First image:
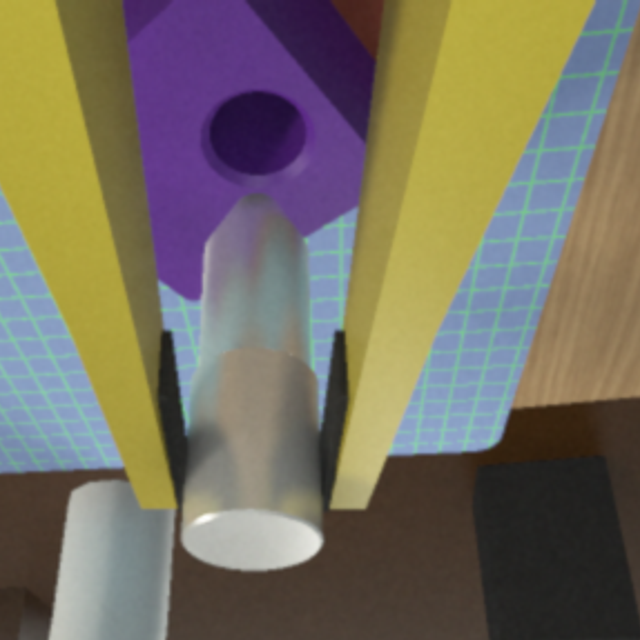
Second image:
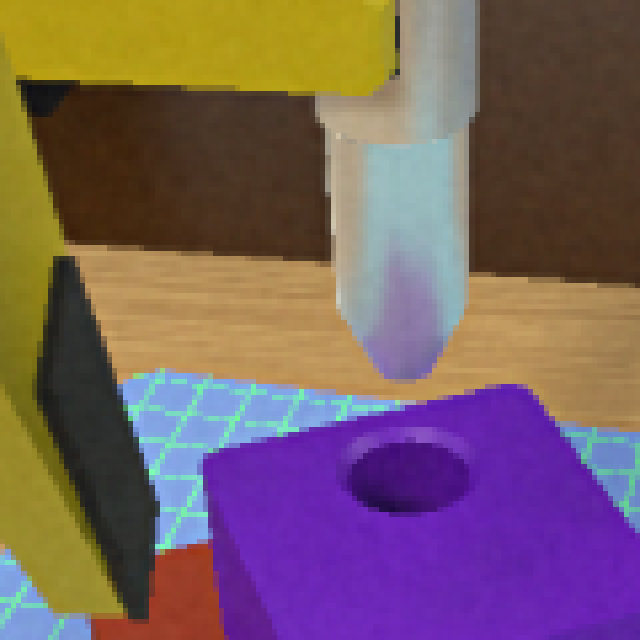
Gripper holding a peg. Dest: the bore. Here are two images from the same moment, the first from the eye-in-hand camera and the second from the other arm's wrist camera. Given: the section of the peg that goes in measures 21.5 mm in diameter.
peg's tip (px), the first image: (257, 211)
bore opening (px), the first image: (257, 141)
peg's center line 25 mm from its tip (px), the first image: (256, 302)
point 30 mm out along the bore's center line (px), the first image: (257, 240)
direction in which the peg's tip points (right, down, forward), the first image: [0.01, -0.90, 0.44]
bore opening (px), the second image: (408, 468)
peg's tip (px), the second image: (404, 365)
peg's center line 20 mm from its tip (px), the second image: (401, 260)
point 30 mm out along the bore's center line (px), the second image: (404, 322)
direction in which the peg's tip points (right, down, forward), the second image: [0.00, 0.73, 0.69]
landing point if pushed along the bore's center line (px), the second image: (408, 468)
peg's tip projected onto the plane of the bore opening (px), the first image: (257, 141)
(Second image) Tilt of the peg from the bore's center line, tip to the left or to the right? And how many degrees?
0 degrees
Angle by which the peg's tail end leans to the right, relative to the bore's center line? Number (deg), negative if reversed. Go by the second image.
0
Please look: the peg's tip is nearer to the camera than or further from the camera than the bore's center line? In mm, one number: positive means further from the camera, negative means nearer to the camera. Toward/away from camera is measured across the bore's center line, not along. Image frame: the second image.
0.1
